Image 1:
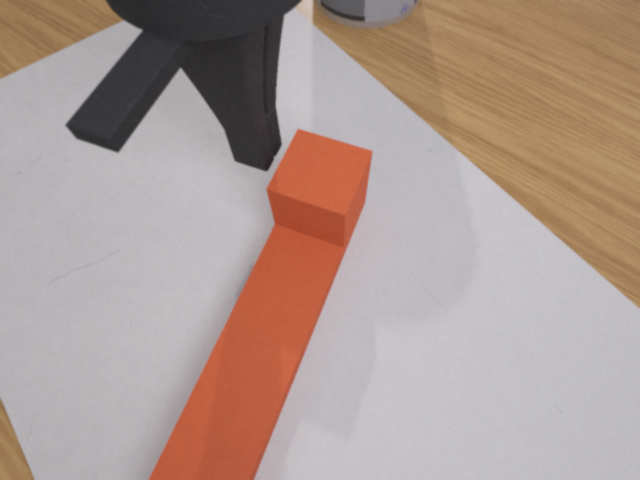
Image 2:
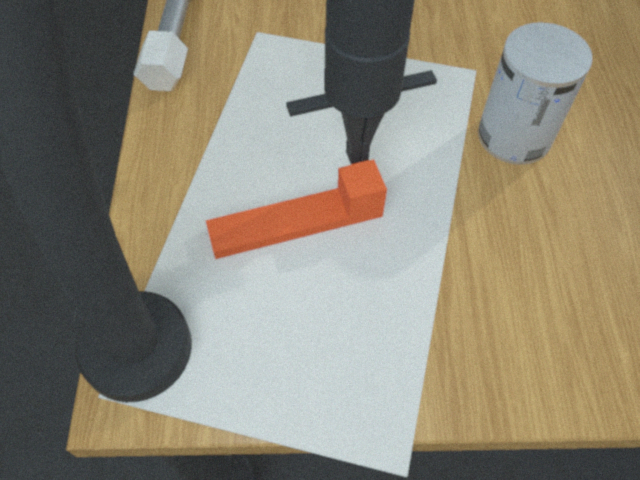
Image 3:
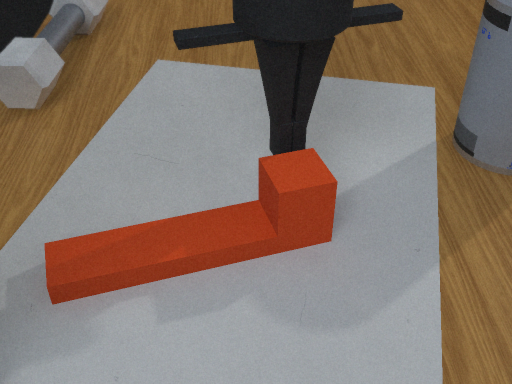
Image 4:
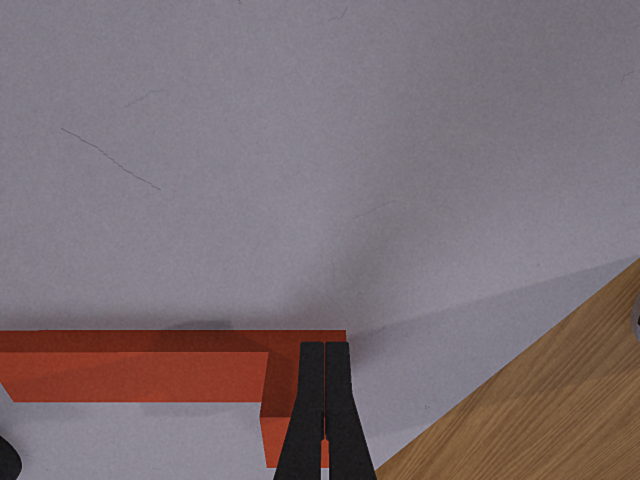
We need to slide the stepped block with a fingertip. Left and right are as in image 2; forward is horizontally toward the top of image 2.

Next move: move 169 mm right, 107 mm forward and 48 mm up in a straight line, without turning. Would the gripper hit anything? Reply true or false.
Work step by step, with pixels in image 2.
Path of the gripper's tip: (357, 156) to (535, 35)
Height above the table: 31 mm to 79 mm
After 137 mm, a finger hits the can at (506, 40).
Answer: true
